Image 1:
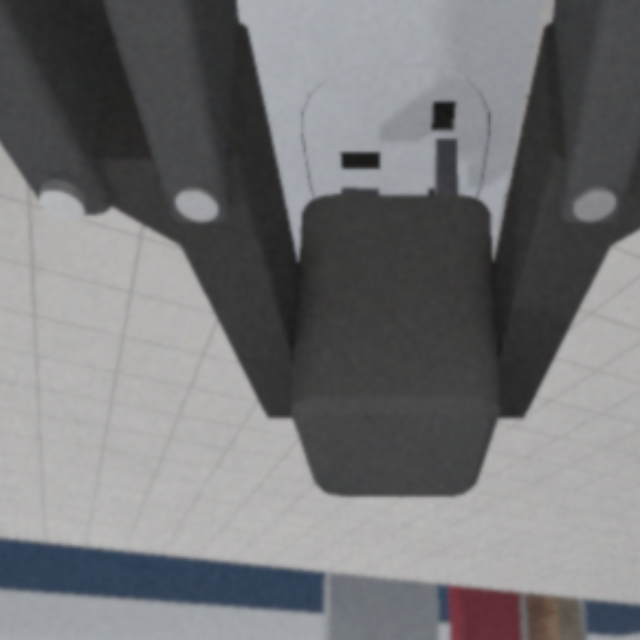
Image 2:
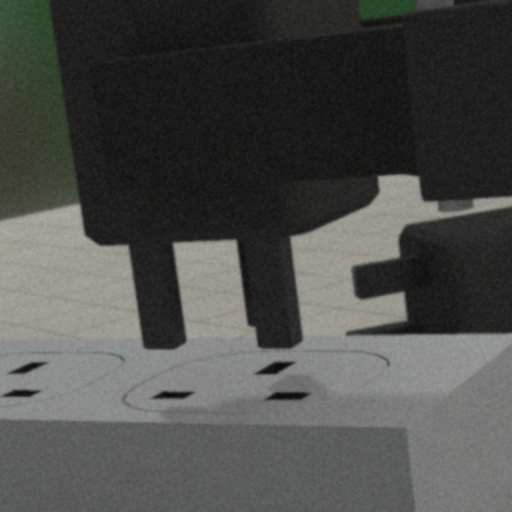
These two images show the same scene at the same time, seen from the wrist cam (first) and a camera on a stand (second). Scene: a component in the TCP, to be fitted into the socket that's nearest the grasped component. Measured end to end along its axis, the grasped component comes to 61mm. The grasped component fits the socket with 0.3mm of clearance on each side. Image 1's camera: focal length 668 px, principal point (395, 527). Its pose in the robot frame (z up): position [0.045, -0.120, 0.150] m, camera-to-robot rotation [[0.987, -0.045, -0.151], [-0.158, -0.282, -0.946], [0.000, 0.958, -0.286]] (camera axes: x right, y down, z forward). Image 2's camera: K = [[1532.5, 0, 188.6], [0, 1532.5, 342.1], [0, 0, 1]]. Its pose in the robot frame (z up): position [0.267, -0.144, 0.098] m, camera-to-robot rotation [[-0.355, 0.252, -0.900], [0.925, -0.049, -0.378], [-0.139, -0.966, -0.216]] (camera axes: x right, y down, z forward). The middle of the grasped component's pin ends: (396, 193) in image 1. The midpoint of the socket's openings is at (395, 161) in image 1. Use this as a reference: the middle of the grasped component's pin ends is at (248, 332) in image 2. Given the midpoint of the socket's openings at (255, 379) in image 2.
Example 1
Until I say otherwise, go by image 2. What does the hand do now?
It's lined up and straight, so guide it straight in.
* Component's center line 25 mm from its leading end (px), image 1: (396, 294)
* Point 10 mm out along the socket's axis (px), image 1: (395, 199)
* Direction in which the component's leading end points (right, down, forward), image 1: [0.00, -0.96, 0.29]
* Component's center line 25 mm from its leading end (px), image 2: (229, 187)
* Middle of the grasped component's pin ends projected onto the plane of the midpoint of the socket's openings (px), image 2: (254, 380)
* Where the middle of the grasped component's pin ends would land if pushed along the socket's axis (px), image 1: (396, 161)
